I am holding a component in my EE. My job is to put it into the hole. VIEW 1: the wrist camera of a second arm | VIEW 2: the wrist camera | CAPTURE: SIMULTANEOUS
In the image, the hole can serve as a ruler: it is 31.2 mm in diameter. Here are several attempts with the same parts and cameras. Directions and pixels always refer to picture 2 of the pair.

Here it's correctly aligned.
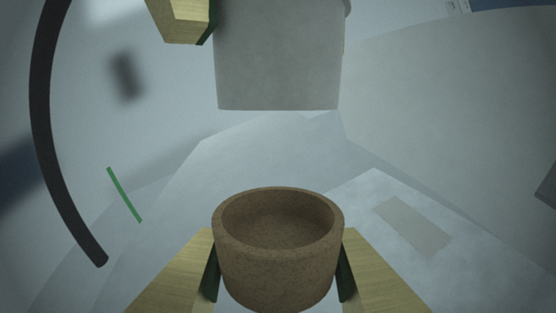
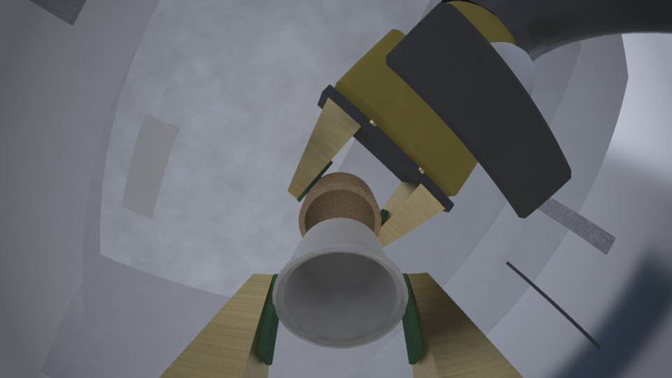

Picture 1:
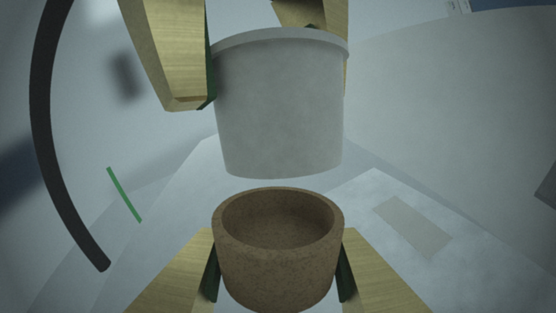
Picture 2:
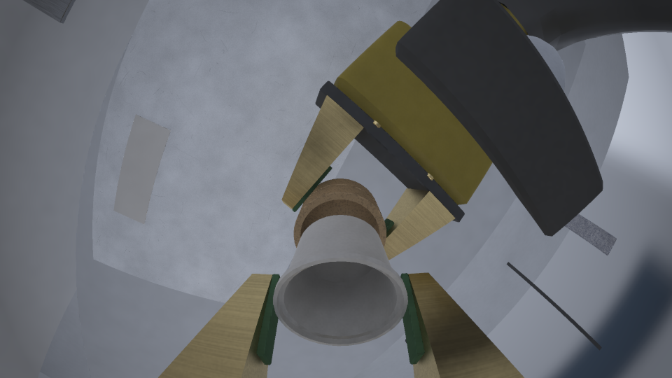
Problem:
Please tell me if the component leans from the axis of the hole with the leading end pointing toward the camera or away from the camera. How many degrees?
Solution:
7° toward
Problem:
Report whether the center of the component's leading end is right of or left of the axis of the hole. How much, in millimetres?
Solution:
0.0 mm
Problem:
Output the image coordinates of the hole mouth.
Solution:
(340, 237)
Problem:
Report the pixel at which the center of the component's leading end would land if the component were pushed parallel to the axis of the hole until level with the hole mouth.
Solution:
(340, 232)
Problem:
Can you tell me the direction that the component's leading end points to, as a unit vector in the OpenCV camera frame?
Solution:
[0.01, -0.38, 0.93]
